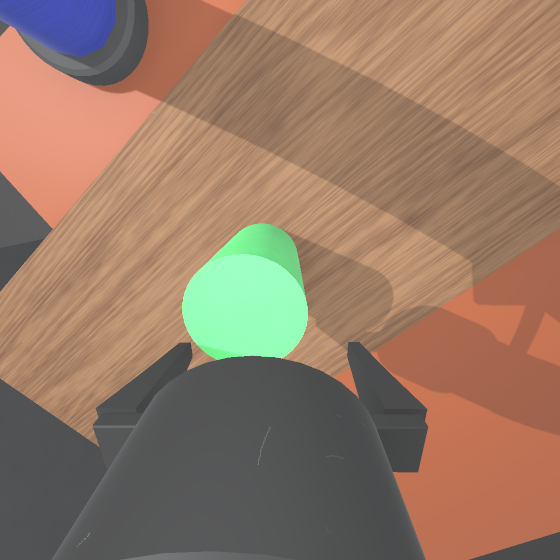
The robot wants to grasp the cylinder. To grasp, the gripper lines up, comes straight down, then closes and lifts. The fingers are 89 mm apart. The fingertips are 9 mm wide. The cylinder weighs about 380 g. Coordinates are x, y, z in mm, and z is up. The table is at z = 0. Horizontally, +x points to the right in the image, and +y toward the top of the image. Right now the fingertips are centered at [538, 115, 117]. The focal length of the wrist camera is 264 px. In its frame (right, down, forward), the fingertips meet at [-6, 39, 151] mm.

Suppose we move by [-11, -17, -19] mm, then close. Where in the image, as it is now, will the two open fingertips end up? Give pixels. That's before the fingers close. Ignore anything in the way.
[187, 354] and [321, 354]

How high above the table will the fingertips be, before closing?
97 mm

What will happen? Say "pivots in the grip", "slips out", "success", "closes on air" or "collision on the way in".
slips out

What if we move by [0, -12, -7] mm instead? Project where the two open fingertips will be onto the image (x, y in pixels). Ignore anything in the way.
[197, 359] and [344, 359]

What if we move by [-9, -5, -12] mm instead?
[184, 345] and [327, 344]

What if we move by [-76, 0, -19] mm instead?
[84, 331] and [221, 330]

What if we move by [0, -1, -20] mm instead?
[202, 332] and [340, 332]
